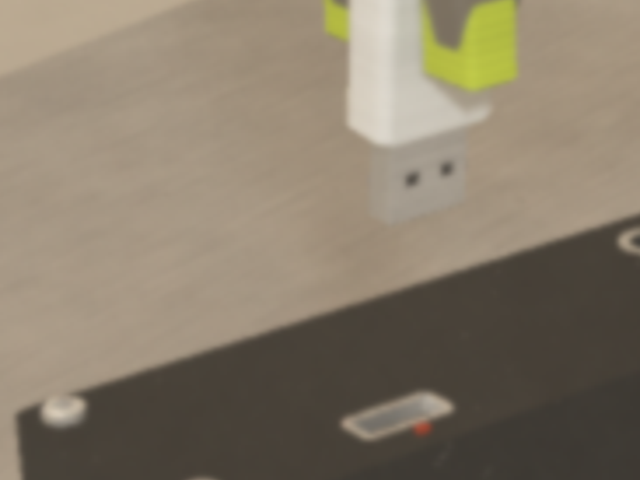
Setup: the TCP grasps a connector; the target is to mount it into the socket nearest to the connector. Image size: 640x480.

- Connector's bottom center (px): [417, 208]
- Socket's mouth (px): [397, 415]
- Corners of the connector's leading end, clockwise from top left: [367, 213], [443, 190], [465, 203], [389, 227]
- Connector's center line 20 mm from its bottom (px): [421, 62]
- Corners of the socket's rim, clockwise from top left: [347, 423], [424, 396], [447, 408], [369, 435]
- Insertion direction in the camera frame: [-0.01, 0.91, 0.41]
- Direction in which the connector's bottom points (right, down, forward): [-0.08, 0.87, 0.49]
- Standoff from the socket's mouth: 27 mm
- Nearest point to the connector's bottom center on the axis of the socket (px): [390, 217]
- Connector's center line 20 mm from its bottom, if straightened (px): [412, 56]
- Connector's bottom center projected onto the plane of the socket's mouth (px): [423, 405]

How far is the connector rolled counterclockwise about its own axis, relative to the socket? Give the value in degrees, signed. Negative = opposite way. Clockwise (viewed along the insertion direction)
1

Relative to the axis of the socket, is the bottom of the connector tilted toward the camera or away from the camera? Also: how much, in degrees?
Away, 5 degrees

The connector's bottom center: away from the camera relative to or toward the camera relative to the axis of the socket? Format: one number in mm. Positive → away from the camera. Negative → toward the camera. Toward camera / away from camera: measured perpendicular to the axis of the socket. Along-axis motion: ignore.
3

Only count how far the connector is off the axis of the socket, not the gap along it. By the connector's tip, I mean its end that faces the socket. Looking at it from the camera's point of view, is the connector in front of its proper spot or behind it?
behind

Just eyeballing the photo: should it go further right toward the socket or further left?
It should go further left.

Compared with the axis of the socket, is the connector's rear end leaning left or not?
No

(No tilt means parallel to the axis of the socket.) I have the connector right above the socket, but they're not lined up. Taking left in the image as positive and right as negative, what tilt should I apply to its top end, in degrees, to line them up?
3°
